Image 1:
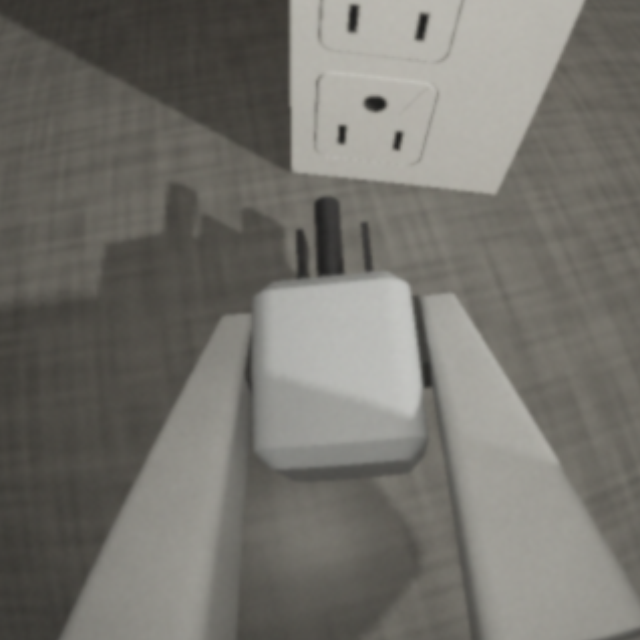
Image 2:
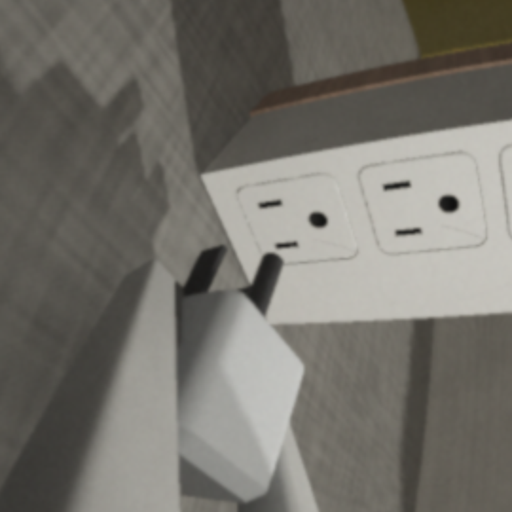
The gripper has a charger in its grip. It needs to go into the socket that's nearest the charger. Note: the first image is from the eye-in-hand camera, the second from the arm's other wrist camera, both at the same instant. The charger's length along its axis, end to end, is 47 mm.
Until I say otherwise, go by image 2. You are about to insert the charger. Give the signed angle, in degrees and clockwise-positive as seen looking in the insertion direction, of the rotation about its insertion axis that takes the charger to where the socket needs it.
+9.3°
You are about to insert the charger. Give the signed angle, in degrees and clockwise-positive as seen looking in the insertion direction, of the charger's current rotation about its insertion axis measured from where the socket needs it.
-9.3°
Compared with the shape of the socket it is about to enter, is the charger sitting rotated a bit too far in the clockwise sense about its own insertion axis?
No
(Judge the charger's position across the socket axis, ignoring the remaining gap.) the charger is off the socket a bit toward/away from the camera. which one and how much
toward, 4.6 mm
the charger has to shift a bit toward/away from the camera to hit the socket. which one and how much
away, 4.6 mm
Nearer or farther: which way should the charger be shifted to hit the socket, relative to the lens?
Farther
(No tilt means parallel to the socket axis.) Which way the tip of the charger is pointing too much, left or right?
It points too much to the left.
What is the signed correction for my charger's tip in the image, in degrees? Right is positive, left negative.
5.7°
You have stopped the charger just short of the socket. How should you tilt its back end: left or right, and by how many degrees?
Left, 5.7°
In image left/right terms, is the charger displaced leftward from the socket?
Yes
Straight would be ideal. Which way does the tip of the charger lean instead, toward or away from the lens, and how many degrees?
Toward the lens, 6.1°
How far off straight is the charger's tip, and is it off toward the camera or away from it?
6.1°, toward the camera
